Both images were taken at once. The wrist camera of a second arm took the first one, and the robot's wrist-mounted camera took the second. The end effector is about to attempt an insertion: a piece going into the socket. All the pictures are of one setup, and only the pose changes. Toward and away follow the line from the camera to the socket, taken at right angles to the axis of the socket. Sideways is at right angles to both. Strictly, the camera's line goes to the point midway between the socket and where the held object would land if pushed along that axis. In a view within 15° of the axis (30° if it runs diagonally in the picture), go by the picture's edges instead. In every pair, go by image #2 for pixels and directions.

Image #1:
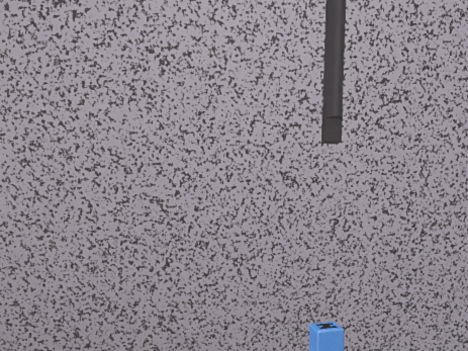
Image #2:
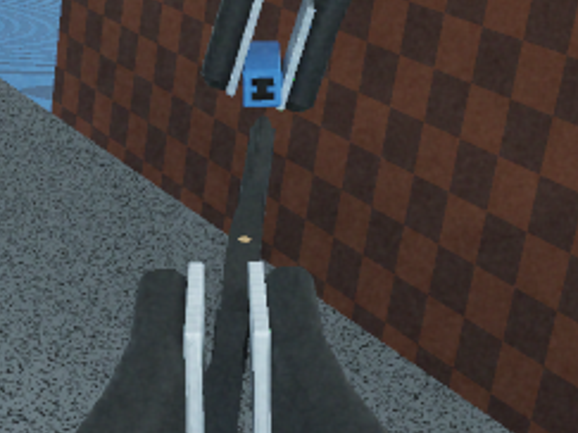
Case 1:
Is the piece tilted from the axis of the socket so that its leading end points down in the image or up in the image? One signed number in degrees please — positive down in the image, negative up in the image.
-4.5

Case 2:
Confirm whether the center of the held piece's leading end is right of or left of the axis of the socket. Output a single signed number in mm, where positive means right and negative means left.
-0.2

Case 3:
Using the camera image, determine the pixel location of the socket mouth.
[262, 89]

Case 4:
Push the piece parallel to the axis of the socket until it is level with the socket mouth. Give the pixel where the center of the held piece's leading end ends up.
[261, 73]

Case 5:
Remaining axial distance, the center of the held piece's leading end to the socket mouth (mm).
41.1 mm

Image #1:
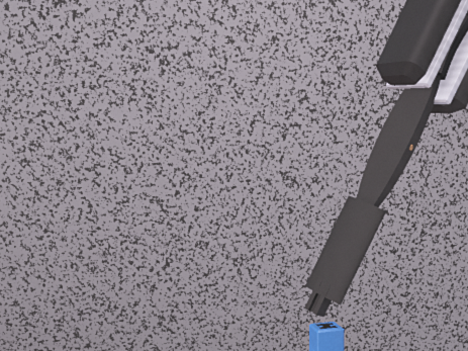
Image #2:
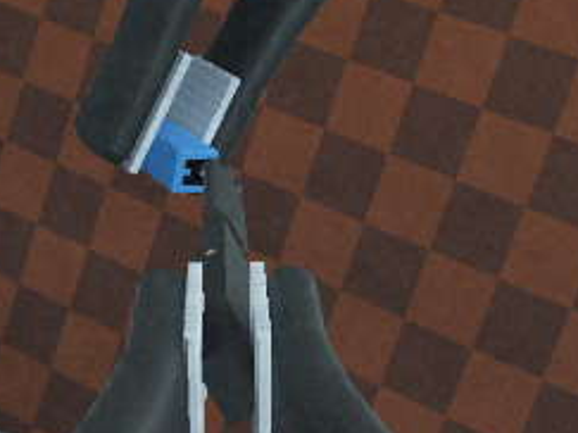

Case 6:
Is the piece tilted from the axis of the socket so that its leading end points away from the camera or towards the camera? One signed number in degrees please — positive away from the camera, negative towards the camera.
+24.3

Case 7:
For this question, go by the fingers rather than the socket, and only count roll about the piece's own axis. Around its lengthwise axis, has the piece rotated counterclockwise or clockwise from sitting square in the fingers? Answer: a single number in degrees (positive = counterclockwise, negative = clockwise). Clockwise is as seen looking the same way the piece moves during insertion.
+26.8

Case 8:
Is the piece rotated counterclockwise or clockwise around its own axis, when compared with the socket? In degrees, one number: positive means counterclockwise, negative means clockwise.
+37.6

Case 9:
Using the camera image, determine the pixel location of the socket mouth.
[195, 172]

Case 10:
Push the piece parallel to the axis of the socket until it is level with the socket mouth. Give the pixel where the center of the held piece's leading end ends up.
[213, 173]

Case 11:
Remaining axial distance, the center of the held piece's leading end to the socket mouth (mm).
3.5 mm

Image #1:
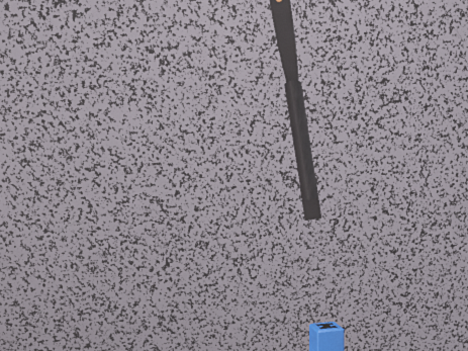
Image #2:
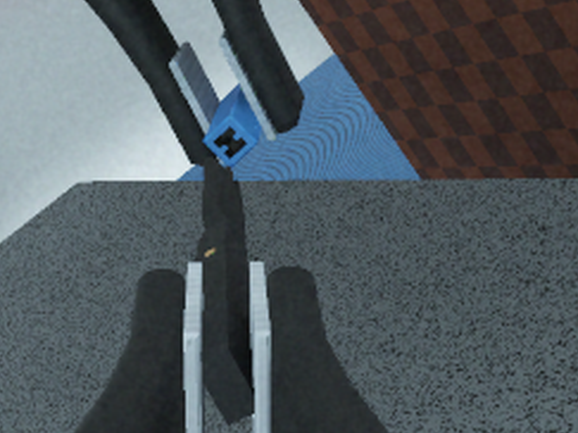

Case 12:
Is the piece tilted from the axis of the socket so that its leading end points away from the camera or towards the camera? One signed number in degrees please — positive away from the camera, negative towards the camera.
+6.3

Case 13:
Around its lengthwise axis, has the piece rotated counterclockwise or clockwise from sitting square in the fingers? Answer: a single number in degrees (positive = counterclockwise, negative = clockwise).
+26.4

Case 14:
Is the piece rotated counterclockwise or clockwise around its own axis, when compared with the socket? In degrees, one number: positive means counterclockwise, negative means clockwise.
-18.1

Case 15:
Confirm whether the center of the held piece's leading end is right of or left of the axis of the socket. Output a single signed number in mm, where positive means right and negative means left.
+1.1

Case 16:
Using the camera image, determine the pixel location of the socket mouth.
[230, 142]

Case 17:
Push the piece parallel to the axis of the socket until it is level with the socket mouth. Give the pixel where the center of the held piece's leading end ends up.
[242, 129]

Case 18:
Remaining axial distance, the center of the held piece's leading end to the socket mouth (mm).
25.2 mm

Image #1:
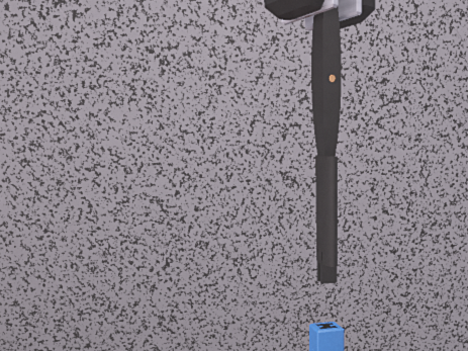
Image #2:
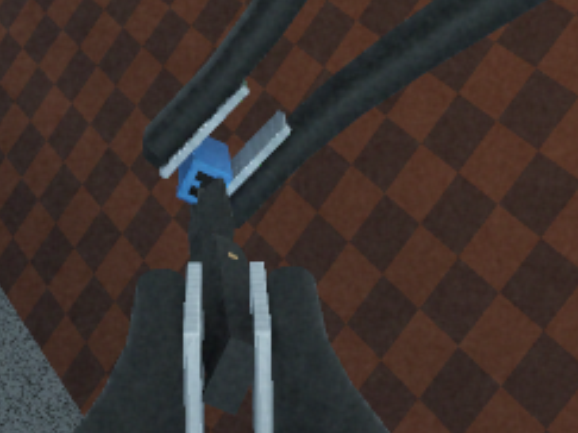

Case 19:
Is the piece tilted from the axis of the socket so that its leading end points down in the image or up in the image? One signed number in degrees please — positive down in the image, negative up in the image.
+1.1

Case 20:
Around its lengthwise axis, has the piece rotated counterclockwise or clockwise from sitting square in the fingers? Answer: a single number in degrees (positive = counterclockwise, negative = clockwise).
-25.7

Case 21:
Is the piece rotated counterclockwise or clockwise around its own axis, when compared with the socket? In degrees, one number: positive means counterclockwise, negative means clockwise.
+0.2

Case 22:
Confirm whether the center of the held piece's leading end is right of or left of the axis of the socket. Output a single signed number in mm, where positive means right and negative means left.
0.0

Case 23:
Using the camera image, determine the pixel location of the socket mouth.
[204, 187]

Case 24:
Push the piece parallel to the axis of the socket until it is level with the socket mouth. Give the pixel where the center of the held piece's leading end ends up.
[204, 186]

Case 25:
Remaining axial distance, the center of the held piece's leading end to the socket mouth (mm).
10.7 mm
